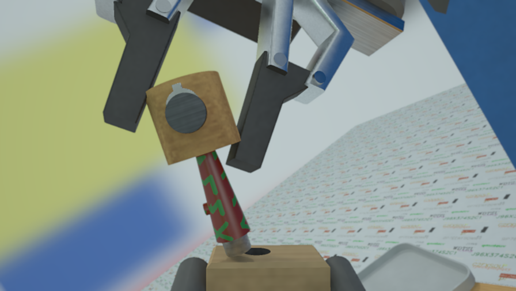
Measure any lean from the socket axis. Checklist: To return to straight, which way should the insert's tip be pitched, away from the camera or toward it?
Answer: The tip should be pitched 4° toward the camera.
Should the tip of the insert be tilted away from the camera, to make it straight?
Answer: No
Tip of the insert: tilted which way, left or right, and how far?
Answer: 19° to the right
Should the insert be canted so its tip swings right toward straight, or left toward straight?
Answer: Left
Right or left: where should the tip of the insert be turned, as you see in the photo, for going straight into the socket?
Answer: left
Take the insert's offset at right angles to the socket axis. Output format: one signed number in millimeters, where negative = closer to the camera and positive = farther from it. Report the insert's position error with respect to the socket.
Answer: -6.8
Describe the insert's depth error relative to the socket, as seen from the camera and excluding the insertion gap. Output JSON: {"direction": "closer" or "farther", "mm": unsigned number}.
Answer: {"direction": "closer", "mm": 6.8}
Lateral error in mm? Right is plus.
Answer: -5.5 mm
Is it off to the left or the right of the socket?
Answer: left
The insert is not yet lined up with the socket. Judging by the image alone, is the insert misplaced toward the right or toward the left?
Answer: Toward the left
